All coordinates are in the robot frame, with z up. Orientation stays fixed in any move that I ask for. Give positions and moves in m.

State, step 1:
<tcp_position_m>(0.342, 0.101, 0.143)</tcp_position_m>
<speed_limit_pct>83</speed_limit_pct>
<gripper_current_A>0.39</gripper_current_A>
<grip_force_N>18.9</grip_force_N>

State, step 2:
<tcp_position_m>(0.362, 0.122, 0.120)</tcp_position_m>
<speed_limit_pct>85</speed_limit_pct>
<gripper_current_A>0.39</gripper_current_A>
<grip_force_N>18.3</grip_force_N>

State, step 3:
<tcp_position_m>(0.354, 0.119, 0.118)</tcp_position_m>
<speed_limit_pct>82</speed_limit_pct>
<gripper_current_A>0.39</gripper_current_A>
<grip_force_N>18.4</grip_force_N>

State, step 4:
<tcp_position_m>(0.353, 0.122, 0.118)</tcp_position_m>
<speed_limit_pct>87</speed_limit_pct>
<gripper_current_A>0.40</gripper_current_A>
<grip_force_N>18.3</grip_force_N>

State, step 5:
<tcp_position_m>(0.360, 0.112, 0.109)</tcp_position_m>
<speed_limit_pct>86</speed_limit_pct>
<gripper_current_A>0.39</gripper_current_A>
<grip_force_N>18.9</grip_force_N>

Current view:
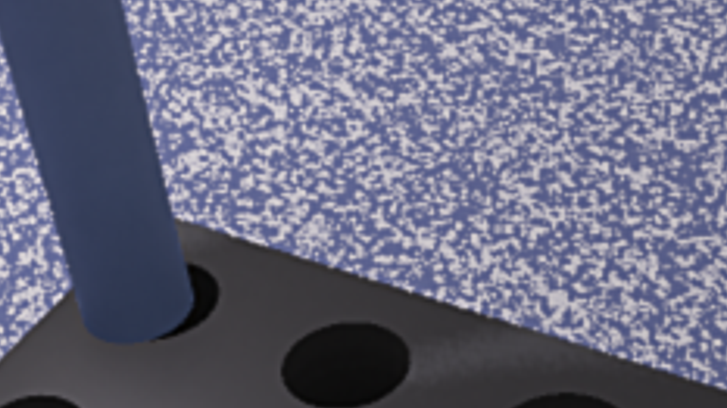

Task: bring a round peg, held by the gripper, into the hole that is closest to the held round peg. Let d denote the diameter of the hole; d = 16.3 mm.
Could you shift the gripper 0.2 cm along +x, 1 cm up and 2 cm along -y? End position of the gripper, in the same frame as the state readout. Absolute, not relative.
(0.362, 0.092, 0.119)
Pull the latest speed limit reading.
86%
